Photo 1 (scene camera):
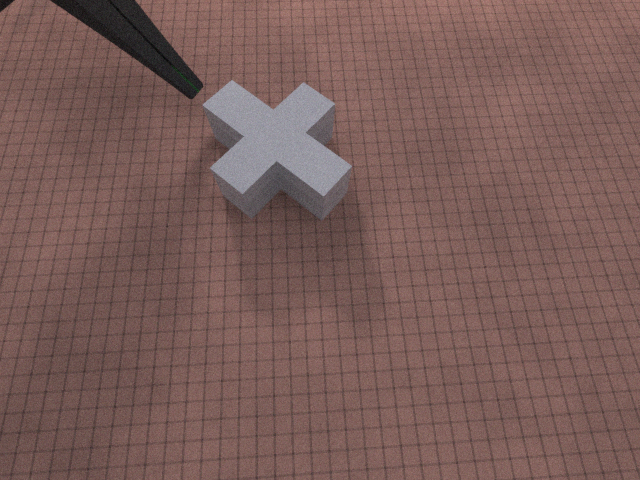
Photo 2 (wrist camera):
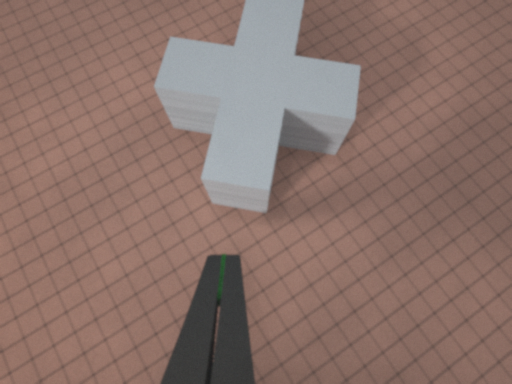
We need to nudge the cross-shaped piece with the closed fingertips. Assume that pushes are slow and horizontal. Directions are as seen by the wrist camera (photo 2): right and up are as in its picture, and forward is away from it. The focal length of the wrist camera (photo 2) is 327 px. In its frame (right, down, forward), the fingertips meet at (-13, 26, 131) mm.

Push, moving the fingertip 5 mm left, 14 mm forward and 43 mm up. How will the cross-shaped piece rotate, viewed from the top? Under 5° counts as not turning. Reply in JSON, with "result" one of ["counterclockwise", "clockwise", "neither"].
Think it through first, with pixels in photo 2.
The push goes from (224, 258) to (216, 153).
In photo 2, it goes mostly up.
The center of mass is at (258, 99).
The push's line passes left of the center of mass.
Pushing up, left of the center of mass, turns it clockwise.
Answer: {"result": "clockwise"}

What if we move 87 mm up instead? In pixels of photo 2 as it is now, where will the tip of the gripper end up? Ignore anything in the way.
(224, 41)

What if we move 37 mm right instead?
(315, 258)

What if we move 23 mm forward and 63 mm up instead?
(229, 113)
